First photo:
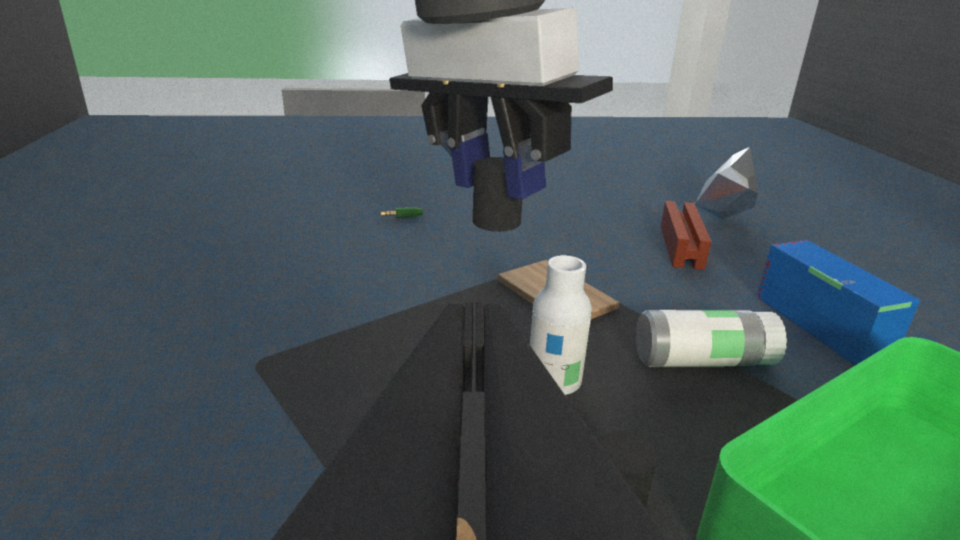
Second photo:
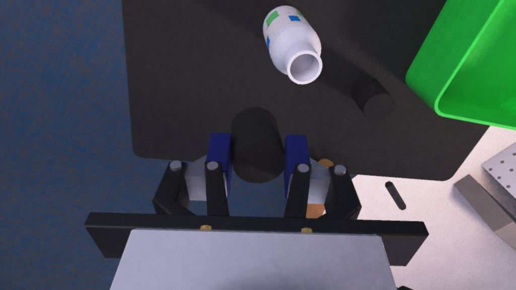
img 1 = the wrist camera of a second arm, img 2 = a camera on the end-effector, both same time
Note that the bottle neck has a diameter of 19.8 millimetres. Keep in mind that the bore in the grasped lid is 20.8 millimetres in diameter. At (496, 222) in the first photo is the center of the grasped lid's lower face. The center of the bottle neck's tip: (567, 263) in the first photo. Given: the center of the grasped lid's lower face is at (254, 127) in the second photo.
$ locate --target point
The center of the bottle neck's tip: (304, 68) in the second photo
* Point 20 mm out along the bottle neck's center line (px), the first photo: (570, 228)
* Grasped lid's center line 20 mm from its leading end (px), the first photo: (498, 184)
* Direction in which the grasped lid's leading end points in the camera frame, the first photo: [-0.03, 0.89, 0.46]
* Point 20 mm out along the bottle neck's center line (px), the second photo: (313, 84)
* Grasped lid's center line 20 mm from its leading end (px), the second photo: (257, 150)
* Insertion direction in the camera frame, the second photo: [-0.09, -0.60, 0.79]
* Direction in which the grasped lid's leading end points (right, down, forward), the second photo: [-0.09, -0.60, 0.79]
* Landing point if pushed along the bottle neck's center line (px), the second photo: (251, 107)
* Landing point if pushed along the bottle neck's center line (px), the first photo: (494, 259)
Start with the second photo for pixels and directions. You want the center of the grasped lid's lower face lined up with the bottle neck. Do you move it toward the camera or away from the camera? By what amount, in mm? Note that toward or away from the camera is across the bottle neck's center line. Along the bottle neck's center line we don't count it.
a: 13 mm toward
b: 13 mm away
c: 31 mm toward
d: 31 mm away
a
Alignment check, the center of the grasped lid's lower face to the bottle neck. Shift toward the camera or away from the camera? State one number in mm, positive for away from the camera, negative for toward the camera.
-13
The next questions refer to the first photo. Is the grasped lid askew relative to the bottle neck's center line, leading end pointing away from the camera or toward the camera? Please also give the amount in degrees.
0°
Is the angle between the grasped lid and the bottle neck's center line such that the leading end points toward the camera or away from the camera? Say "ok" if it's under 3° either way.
ok
